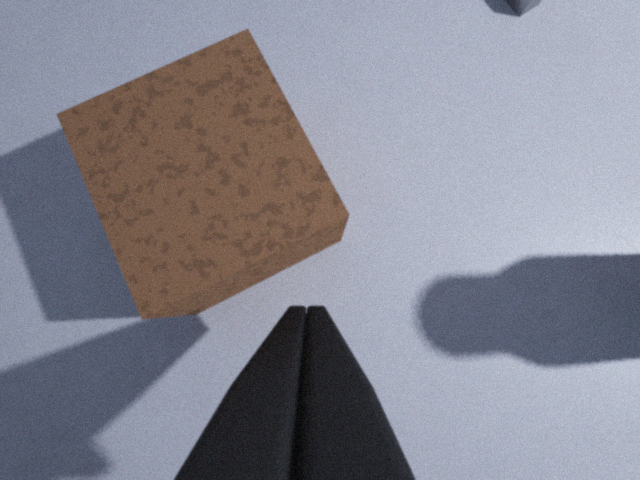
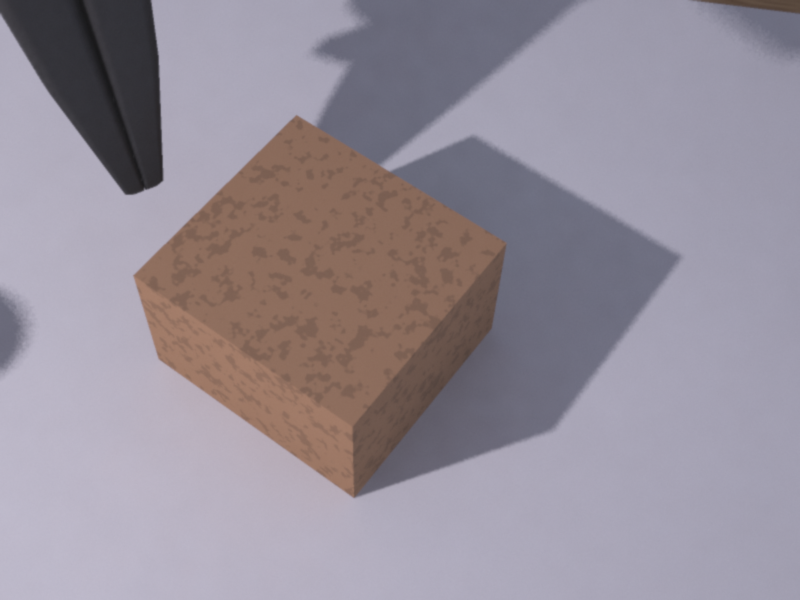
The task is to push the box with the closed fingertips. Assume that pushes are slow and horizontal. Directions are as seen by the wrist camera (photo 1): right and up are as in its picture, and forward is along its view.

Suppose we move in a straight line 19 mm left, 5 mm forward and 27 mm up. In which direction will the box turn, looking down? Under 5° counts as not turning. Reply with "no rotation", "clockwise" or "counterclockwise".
no rotation
